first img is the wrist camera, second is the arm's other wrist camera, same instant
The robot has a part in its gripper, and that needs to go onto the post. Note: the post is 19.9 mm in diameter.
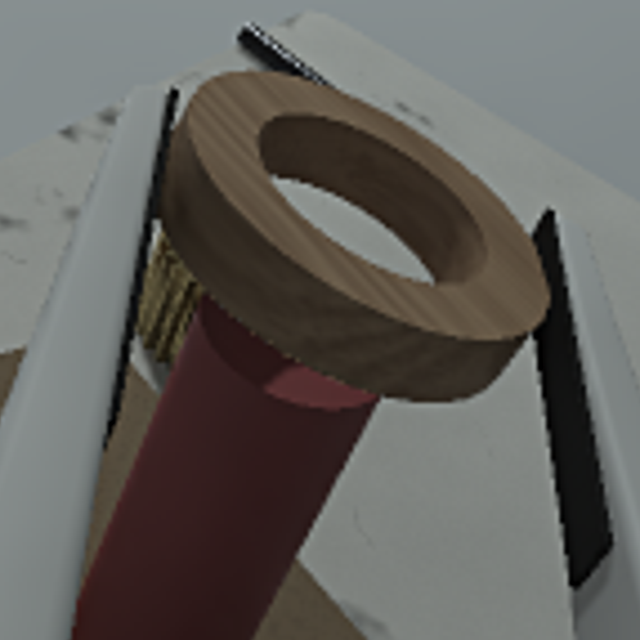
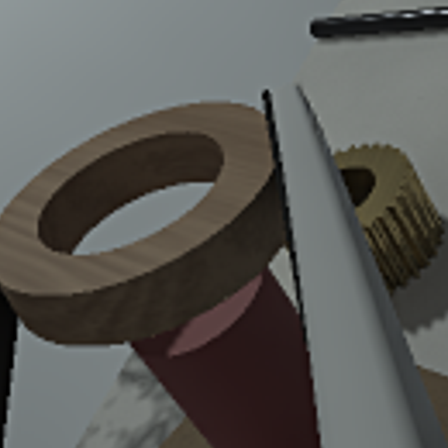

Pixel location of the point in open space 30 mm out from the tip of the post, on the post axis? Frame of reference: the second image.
[58, 114]

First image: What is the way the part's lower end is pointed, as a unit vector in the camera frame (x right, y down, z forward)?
[-0.49, 0.76, 0.44]

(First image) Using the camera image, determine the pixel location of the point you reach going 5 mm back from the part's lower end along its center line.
[360, 218]

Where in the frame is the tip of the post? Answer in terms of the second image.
[191, 295]

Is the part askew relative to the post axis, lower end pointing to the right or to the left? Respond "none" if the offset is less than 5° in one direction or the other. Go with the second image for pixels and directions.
left

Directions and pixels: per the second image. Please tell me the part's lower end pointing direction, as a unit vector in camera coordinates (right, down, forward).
[0.40, 0.79, 0.47]

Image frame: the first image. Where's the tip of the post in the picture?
[298, 333]

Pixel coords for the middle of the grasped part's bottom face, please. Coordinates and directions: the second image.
[154, 241]

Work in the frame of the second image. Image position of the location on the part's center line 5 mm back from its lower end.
[138, 208]

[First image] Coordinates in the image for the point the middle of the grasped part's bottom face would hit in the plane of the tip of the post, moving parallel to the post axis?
[299, 331]

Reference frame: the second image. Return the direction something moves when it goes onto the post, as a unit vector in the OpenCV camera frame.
[0.52, 0.71, 0.47]

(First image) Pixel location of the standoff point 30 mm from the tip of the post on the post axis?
[418, 77]

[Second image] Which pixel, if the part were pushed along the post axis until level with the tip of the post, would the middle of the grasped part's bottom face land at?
[192, 293]

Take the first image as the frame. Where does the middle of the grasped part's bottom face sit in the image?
[334, 258]
